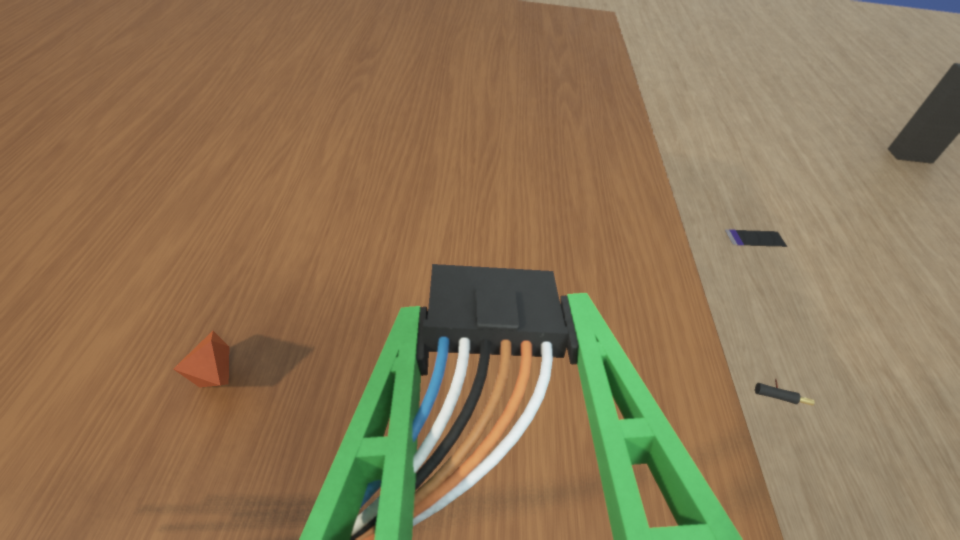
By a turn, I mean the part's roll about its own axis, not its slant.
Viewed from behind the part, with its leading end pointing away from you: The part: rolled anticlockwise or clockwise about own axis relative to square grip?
Clockwise
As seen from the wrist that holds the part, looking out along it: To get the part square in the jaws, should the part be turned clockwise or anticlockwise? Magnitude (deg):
Anticlockwise, 10°
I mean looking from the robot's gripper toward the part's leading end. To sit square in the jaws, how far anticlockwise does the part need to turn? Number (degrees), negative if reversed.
+10
